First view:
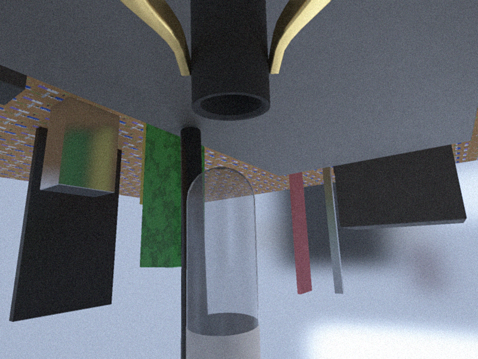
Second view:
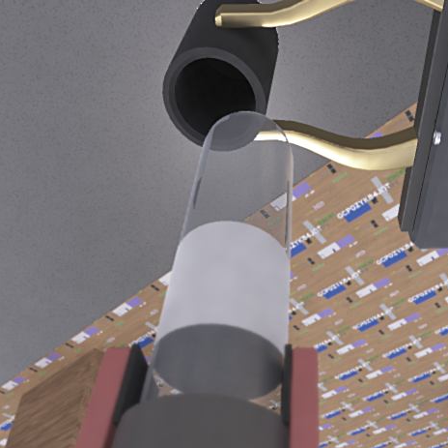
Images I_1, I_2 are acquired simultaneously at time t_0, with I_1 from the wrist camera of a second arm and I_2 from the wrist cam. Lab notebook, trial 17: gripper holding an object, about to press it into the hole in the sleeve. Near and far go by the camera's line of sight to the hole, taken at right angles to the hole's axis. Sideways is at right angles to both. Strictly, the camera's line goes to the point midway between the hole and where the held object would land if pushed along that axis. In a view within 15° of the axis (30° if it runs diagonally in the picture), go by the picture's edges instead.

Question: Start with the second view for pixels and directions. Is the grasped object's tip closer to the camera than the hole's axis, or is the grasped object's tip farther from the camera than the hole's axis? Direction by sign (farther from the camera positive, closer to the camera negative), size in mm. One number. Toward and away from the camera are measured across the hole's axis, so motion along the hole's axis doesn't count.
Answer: -10.2
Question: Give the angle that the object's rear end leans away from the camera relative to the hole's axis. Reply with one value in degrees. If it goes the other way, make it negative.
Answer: -1
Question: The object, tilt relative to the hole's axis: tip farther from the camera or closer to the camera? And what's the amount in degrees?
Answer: 1 degree farther
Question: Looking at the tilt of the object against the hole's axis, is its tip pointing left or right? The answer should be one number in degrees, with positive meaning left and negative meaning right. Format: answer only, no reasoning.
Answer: 2
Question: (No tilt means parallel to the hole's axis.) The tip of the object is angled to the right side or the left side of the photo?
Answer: It is angled to the left side.
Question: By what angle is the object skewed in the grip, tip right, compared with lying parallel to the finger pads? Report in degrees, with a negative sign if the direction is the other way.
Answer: 0
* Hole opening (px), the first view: [231, 108]
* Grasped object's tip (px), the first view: [220, 168]
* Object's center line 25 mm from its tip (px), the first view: [221, 236]
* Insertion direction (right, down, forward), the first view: [-0.03, -0.99, 0.12]
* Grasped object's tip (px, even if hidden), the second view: [251, 138]
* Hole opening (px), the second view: [214, 103]
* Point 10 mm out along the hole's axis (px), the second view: [209, 118]
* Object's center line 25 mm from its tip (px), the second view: [244, 189]
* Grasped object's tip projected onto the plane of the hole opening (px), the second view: [261, 90]
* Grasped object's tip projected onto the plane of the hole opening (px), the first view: [218, 93]
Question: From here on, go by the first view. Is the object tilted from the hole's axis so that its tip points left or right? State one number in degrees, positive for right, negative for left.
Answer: 0
